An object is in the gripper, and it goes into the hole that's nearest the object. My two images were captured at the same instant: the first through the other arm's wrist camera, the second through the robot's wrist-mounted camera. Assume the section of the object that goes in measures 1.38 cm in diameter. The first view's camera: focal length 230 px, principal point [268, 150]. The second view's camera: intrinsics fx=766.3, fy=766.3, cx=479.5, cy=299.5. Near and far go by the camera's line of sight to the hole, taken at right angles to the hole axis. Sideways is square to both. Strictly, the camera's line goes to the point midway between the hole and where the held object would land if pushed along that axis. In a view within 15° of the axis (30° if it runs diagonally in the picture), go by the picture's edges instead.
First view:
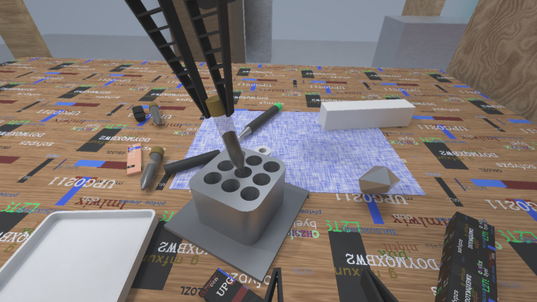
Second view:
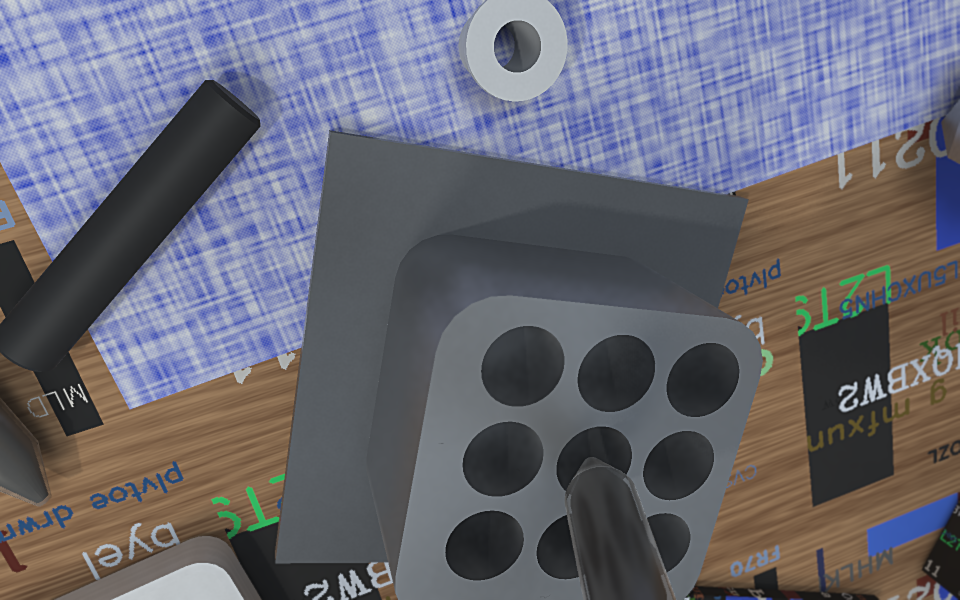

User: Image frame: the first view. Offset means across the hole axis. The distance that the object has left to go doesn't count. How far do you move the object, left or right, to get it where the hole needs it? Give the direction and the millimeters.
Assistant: 0.8 mm right
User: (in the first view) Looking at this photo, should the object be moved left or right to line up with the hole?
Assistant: It should be moved right.
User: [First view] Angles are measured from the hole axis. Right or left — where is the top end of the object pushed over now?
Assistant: It is pushed over to the left.
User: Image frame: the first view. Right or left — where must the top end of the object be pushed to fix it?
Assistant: It must be pushed to the right.
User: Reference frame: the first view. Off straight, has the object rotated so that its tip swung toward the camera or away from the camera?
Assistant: Toward the camera
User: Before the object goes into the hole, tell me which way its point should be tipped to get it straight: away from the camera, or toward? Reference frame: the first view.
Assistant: Away
